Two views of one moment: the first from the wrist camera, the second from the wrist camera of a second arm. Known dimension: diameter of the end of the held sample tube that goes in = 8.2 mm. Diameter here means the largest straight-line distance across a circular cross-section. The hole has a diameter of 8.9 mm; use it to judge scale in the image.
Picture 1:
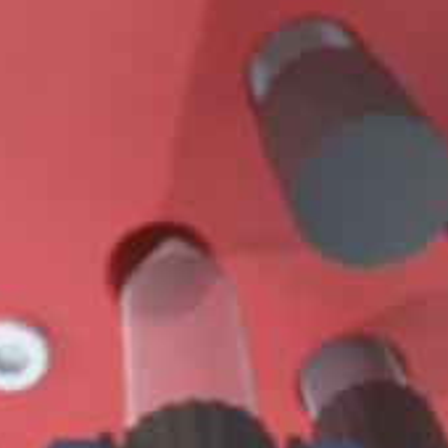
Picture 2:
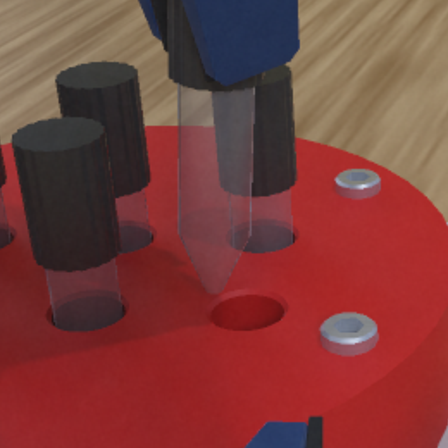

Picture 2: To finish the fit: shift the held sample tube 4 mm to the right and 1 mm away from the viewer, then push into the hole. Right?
No. Swing the held sample tube's rear end 5.6° to the left, pivoting on its tip. Then make that move, and push it straight in.
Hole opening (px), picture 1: [163, 274]
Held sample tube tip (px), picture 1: [173, 250]
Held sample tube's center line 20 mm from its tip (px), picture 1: [190, 405]
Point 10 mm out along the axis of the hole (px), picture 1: [174, 332]
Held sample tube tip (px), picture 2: [213, 289]
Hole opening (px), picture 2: [247, 309]
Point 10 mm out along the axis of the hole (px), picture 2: [240, 235]
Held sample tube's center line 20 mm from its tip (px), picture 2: [215, 128]
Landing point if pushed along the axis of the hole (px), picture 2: [216, 317]
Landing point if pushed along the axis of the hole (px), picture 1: [169, 231]
